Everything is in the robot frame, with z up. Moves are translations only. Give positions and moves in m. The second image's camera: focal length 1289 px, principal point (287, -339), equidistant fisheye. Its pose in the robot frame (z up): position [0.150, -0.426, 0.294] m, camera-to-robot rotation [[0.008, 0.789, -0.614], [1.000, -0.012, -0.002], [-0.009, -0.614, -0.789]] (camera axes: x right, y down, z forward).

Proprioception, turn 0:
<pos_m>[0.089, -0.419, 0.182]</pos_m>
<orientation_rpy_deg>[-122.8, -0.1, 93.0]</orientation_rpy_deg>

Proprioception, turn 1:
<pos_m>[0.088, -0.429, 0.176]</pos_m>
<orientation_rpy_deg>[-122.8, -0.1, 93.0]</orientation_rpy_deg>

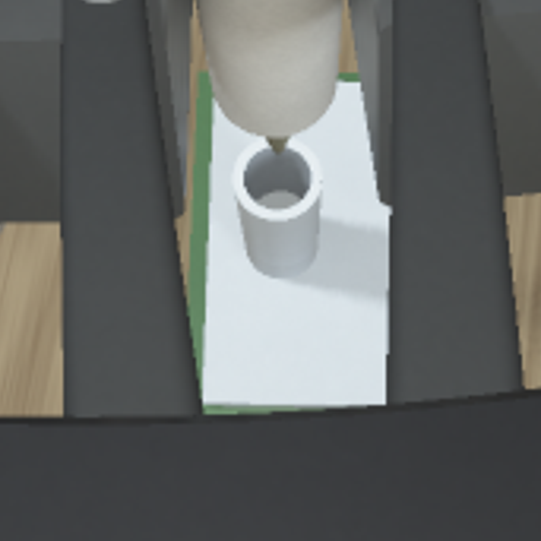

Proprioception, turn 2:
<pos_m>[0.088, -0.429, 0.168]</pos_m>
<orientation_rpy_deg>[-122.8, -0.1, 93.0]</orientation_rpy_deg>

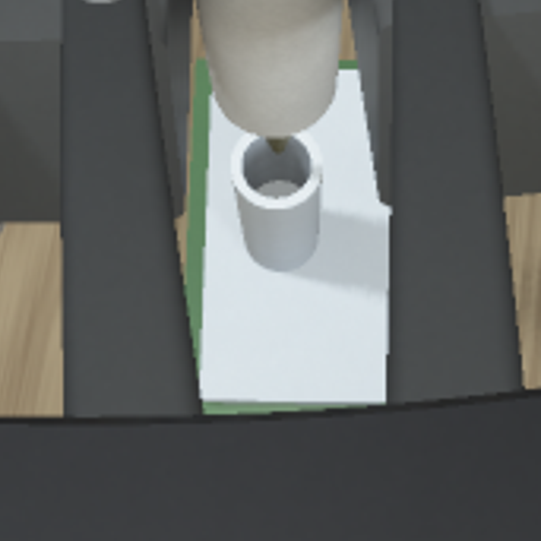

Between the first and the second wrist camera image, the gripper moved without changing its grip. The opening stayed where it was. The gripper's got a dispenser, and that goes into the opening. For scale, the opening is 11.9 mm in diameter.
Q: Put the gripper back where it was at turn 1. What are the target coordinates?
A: [0.088, -0.429, 0.176]
